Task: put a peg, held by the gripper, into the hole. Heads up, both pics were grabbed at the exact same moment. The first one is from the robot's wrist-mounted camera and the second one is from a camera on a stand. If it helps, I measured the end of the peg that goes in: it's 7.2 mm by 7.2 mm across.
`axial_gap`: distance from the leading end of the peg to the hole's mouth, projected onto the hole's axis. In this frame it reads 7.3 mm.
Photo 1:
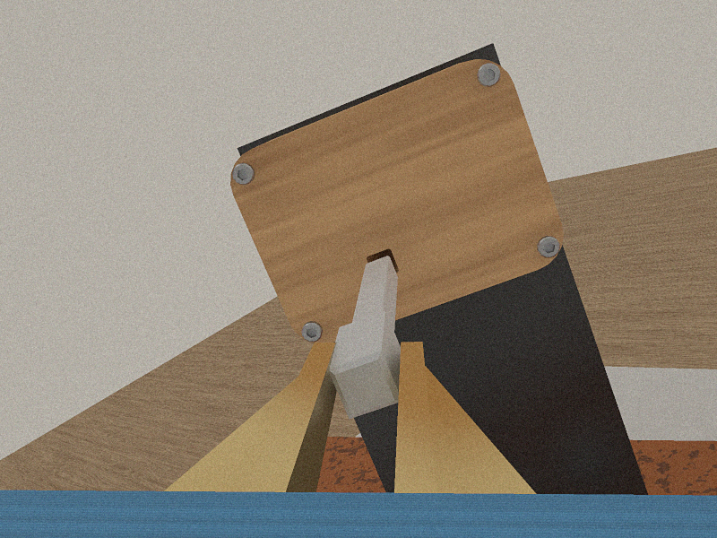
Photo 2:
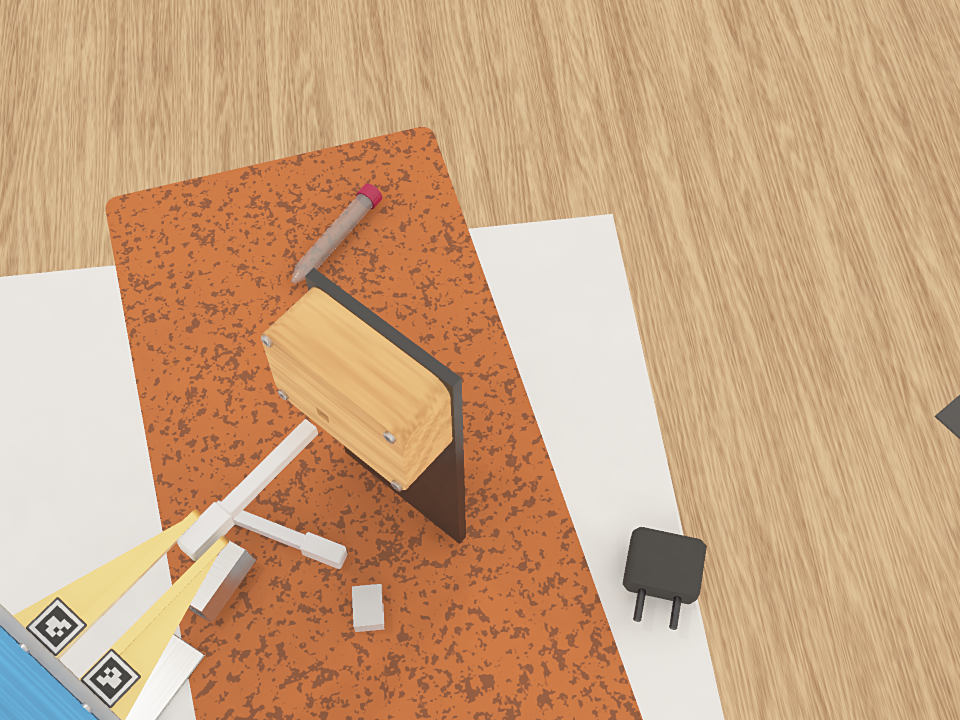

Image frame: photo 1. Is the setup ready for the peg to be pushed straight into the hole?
Yes. It's lined up and straight, so guide it straight in.
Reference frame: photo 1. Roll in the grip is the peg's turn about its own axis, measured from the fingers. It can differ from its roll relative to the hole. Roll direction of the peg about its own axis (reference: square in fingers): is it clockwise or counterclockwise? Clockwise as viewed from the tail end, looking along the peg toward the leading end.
counterclockwise
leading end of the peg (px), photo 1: [381, 271]
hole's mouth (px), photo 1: [382, 264]
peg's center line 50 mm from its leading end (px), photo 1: [372, 332]
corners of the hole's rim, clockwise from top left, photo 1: [365, 257], [390, 248], [399, 271], [375, 280]
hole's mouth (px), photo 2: [322, 415]
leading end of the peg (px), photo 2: [311, 426]
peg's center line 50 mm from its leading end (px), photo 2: [232, 505]
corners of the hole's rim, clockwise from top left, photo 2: [315, 406], [327, 416], [329, 423], [317, 414]
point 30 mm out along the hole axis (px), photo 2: [276, 461]
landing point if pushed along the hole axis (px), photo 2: [322, 415]
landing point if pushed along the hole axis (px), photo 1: [382, 264]
